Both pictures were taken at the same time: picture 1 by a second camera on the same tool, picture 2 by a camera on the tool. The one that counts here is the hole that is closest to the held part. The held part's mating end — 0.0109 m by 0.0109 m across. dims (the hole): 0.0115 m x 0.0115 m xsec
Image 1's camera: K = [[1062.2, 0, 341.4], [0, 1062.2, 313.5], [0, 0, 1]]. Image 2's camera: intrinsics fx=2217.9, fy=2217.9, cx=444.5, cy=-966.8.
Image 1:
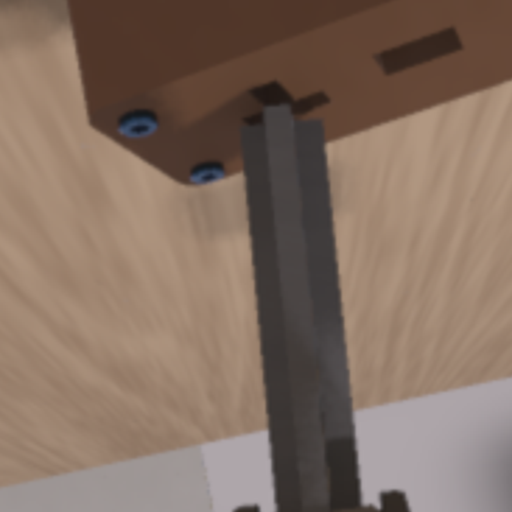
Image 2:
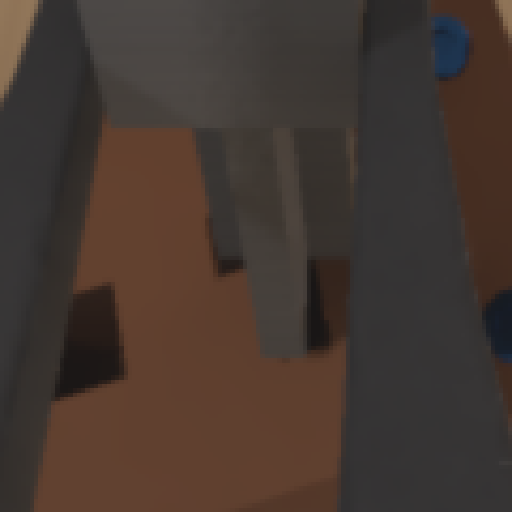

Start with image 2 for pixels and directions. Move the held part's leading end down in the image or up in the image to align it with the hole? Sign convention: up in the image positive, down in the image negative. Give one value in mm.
+1.1
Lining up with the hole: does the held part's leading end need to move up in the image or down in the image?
up
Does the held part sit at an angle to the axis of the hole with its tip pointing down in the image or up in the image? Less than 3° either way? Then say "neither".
down
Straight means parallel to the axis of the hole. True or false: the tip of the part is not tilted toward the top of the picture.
True
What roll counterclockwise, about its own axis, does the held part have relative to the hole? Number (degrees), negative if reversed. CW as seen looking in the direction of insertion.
-15
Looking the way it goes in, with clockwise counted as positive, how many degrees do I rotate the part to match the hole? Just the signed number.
-15
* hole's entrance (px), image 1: (278, 101)
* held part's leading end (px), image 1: (280, 118)
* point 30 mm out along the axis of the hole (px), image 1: (328, 320)
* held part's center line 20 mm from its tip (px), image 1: (295, 272)
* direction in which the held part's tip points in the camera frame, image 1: [-0.10, -0.99, 0.11]
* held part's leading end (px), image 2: (286, 280)
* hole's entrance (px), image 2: (290, 271)
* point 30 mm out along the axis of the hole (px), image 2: (213, 185)
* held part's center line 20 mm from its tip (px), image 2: (272, 185)
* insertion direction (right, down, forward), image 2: [0.12, 0.63, 0.77]
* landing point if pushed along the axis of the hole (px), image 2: (293, 287)
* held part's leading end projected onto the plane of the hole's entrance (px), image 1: (275, 98)
